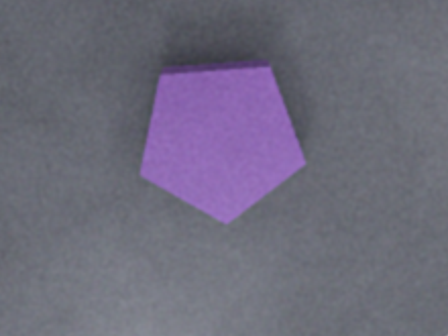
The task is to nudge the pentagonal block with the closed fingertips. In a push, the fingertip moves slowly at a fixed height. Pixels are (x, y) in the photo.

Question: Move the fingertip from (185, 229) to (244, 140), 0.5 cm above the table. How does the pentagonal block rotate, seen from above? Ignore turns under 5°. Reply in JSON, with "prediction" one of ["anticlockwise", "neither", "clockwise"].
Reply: {"prediction": "anticlockwise"}

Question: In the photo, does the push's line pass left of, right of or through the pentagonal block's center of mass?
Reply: Right of it

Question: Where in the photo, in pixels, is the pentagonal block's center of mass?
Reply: (220, 138)

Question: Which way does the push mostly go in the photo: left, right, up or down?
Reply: up
